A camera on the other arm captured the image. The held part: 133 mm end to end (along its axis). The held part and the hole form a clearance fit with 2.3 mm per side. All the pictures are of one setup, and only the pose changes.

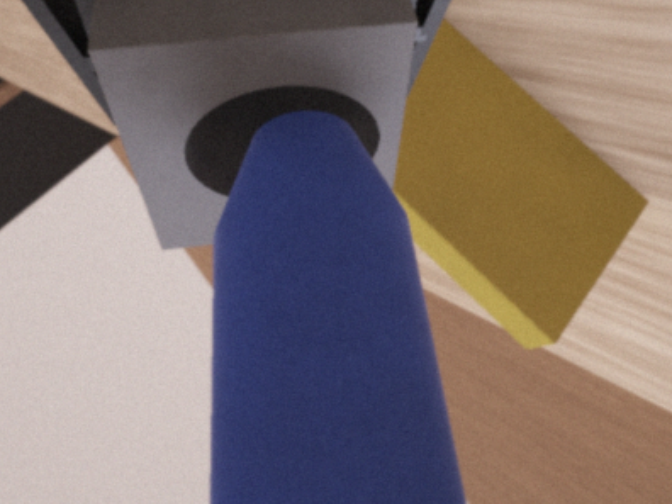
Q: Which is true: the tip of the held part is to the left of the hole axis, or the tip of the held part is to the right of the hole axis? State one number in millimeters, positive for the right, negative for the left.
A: 3.4
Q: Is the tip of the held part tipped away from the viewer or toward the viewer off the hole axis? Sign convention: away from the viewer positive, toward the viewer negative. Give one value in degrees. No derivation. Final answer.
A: 2
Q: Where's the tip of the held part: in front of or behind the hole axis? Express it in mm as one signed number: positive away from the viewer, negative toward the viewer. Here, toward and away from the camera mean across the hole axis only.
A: -4.6
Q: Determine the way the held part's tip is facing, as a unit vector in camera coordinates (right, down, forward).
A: [-0.11, -0.74, 0.66]

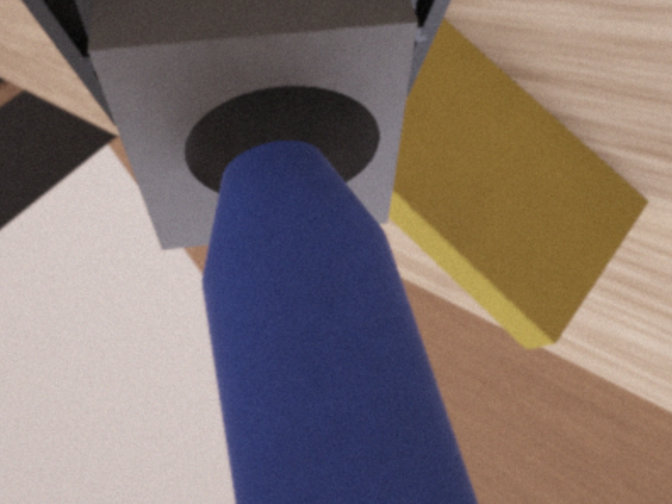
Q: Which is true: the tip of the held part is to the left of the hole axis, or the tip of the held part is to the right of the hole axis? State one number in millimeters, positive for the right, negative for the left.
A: -2.1
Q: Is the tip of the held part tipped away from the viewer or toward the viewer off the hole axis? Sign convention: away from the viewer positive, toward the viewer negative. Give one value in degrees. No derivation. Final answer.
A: -2
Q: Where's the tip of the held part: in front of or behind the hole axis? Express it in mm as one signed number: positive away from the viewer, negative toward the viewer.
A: -0.2
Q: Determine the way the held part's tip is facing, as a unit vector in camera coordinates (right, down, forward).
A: [-0.26, -0.76, 0.59]

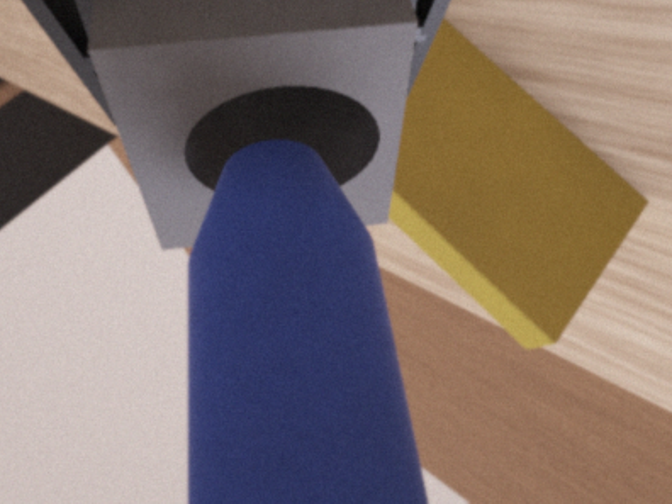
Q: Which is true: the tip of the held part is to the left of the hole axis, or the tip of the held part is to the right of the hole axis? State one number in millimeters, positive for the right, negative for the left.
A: -2.3
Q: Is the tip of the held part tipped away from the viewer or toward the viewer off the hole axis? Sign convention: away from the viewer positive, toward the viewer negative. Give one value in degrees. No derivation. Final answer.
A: 3
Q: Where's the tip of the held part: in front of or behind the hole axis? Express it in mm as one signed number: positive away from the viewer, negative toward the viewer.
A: 2.7
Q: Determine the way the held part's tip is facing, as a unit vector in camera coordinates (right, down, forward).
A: [-0.15, -0.72, 0.68]

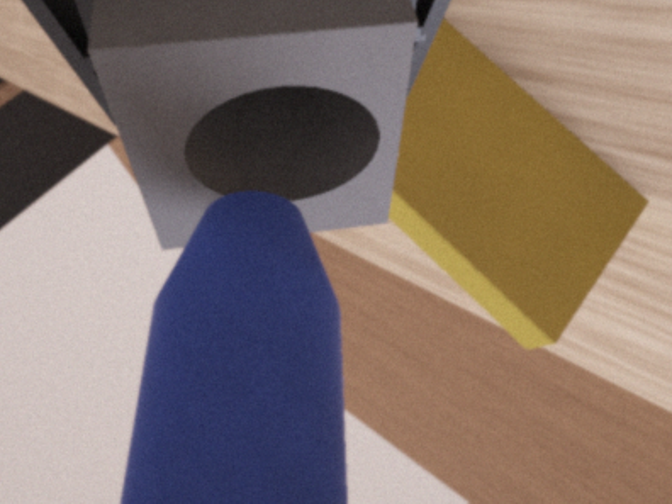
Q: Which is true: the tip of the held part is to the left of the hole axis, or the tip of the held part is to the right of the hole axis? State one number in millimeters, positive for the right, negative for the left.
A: -6.4
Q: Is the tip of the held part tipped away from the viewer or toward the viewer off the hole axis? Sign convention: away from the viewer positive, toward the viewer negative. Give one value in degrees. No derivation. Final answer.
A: 5
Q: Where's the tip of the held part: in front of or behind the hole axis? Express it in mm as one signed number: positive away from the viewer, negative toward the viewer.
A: 9.0
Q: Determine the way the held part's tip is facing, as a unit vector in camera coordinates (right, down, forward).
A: [-0.03, -0.71, 0.70]

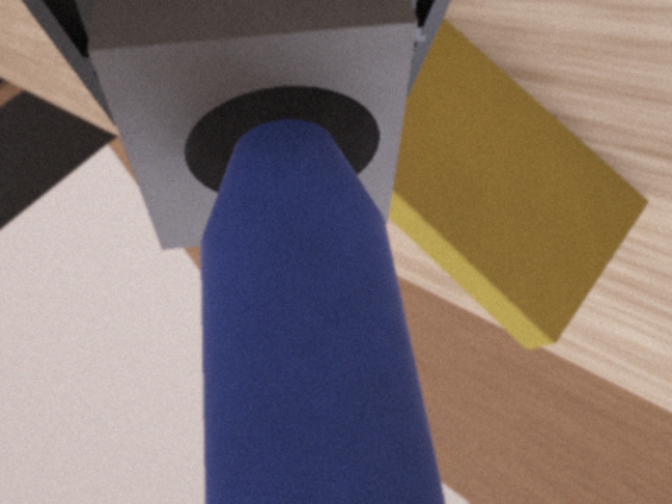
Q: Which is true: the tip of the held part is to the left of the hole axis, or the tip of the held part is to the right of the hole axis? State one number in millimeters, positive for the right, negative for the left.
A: 0.0
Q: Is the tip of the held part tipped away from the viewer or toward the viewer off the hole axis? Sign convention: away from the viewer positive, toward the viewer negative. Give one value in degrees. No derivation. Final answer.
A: 0
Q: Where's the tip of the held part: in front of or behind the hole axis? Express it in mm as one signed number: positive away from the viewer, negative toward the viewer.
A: 0.0
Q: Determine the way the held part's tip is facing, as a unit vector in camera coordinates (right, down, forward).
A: [-0.14, -0.76, 0.64]

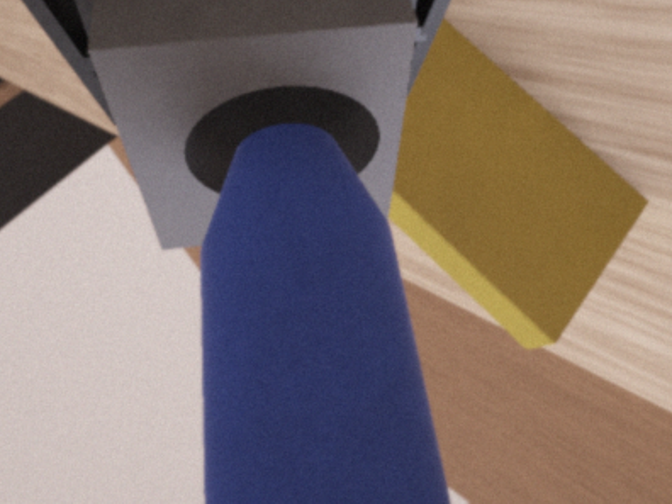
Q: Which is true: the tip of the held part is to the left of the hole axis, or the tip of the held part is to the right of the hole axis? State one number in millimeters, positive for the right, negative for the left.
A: 0.3
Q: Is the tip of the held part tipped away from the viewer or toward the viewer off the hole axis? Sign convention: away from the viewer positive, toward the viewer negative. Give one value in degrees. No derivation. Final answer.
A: 0
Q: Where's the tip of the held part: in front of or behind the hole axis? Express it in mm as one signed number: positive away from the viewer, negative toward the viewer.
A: -2.2
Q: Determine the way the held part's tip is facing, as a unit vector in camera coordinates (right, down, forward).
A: [-0.14, -0.76, 0.64]

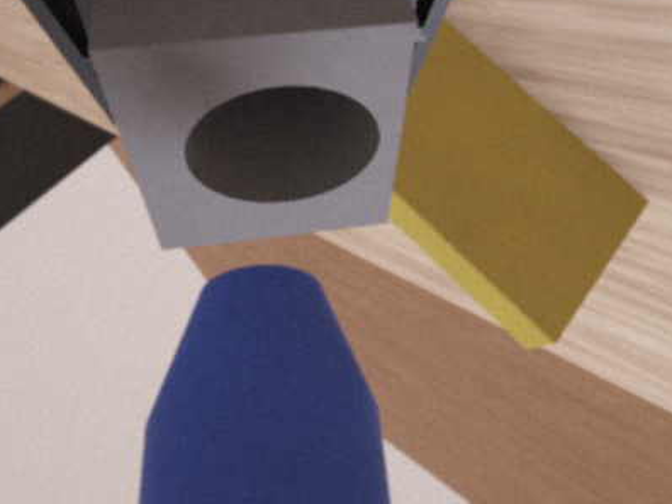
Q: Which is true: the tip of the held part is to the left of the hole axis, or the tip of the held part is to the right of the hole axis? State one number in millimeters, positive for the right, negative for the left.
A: -5.7
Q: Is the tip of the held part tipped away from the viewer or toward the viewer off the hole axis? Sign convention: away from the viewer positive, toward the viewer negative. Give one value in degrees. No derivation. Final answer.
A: 2
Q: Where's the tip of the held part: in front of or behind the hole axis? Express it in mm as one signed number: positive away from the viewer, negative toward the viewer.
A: -3.7
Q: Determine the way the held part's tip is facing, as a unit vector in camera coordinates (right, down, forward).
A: [-0.10, -0.74, 0.67]

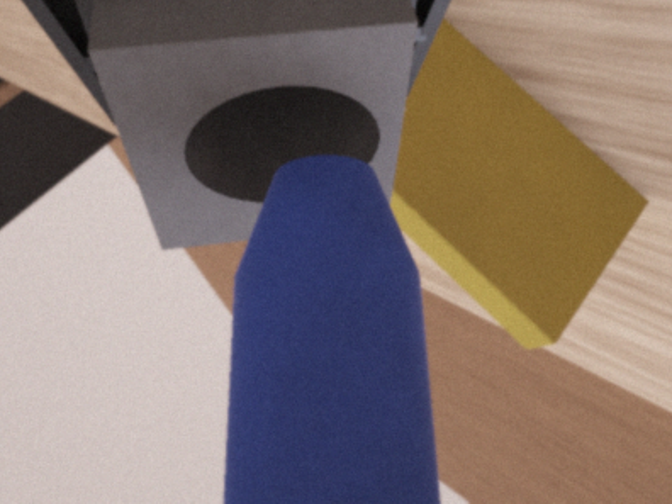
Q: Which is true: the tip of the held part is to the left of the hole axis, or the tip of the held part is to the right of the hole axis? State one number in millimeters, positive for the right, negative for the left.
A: 6.4
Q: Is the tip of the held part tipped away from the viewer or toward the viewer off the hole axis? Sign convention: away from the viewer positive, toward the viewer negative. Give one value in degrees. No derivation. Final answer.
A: -9
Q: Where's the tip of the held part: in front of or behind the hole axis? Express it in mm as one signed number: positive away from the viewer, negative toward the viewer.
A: 1.9
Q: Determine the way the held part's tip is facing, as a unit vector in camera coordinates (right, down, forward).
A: [-0.03, -0.86, 0.52]
